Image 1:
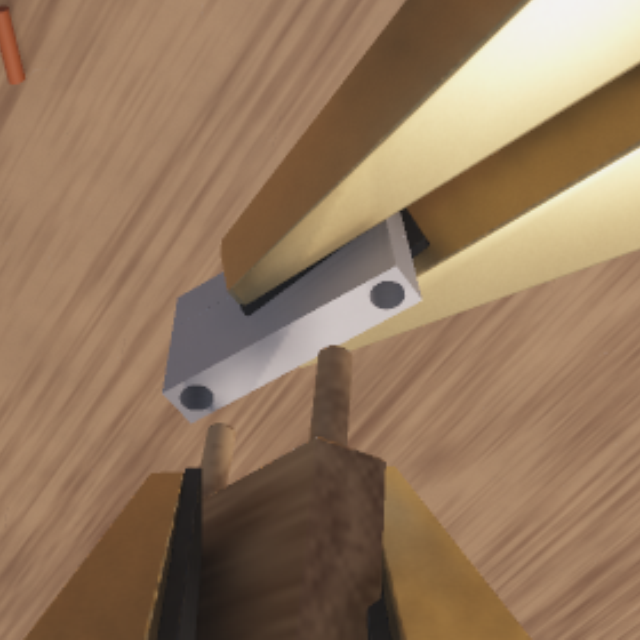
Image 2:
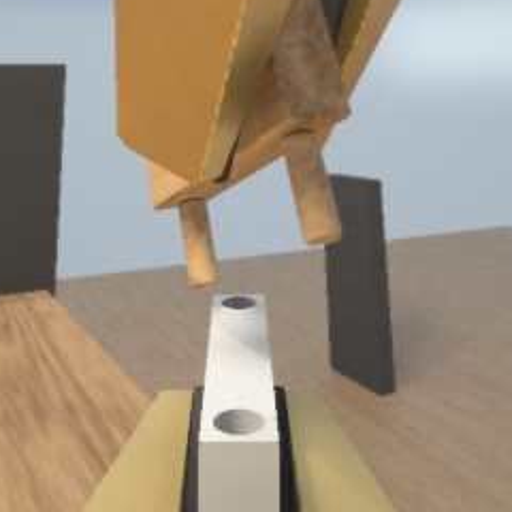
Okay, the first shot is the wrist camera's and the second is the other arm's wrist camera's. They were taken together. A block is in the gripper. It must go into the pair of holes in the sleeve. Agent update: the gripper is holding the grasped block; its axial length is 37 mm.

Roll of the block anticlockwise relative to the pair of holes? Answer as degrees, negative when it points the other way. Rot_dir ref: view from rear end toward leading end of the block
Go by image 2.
27
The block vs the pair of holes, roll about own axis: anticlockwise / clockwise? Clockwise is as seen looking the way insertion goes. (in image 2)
Anticlockwise
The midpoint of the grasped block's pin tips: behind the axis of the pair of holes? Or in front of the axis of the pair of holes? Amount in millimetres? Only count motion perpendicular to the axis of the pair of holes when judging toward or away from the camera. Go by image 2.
Behind, 1.7 mm
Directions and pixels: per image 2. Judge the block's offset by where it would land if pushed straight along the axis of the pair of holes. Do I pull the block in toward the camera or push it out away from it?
Pull it in toward the camera, 1.7 mm.
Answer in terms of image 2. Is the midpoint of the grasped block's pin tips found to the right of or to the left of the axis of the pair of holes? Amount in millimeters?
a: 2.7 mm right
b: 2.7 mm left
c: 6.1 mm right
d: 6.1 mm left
a
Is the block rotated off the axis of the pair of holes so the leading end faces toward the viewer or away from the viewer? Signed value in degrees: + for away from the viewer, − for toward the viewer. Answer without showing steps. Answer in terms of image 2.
-19
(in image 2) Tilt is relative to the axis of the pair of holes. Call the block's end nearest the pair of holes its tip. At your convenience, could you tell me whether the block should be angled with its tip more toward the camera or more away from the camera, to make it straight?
Away
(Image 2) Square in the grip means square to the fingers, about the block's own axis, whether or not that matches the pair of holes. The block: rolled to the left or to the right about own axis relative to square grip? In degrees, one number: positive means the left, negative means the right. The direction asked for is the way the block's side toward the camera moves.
27
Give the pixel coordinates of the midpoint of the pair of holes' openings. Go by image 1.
(289, 347)
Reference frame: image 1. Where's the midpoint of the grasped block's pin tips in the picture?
(273, 393)
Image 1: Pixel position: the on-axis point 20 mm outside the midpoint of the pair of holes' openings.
(292, 450)
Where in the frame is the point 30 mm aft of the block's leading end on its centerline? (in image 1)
(239, 626)
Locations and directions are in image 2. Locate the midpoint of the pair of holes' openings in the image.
(238, 350)
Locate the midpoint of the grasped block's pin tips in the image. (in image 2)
(256, 268)
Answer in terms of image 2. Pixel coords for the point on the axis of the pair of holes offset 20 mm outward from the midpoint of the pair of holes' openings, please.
(238, 205)
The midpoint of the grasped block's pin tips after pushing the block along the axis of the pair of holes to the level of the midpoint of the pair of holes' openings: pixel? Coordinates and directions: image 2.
(257, 346)
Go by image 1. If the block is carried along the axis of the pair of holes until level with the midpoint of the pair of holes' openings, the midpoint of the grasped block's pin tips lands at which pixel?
(273, 342)
